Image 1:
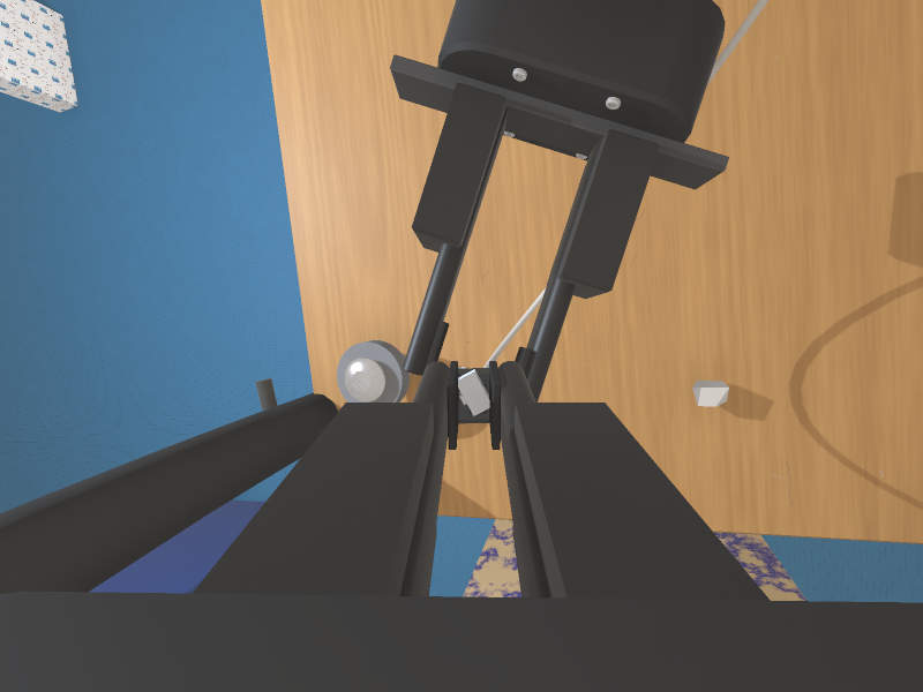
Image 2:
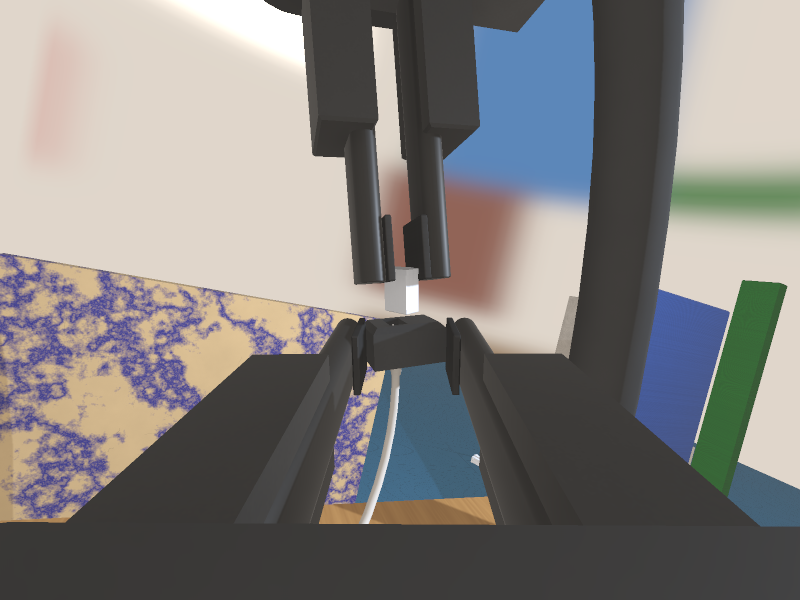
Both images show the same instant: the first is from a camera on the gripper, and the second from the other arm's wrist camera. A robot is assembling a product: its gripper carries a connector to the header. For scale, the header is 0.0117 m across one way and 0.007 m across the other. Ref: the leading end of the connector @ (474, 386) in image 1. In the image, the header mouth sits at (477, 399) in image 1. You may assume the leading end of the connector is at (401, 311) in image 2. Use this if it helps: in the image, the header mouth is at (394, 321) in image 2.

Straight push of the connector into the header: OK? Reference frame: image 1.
Not yet. Turn the connector 27° clockwise, as seen from its rear end. Shift the connector 1 mm to the right and 6 mm toward the bottom of the picture. Then slide it straight in.
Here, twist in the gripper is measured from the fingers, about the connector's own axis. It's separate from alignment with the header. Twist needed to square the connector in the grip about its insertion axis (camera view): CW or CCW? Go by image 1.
CW
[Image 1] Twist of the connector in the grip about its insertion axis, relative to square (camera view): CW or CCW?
CCW
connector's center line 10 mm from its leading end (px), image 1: (474, 391)
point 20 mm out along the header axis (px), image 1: (478, 412)
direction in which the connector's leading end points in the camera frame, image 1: [0.03, -0.06, 1.00]
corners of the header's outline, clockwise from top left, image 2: (381, 319), (398, 318), (407, 323), (390, 325)
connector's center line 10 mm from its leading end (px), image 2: (401, 285)
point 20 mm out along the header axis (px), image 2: (392, 271)
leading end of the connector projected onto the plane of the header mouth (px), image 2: (402, 324)
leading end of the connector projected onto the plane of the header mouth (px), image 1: (474, 383)
